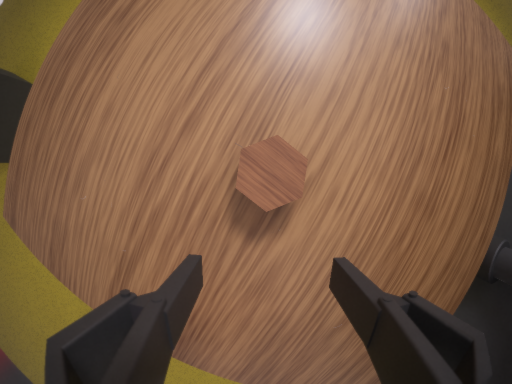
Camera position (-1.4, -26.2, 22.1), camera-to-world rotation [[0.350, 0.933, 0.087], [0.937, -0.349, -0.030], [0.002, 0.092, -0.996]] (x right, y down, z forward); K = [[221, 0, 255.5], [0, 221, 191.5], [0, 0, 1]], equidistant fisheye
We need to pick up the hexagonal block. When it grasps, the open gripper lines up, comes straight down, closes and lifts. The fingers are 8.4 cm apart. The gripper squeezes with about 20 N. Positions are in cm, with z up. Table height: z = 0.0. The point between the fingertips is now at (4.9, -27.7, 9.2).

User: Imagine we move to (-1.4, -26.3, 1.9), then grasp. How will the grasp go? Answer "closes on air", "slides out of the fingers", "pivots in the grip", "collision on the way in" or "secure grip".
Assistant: collision on the way in
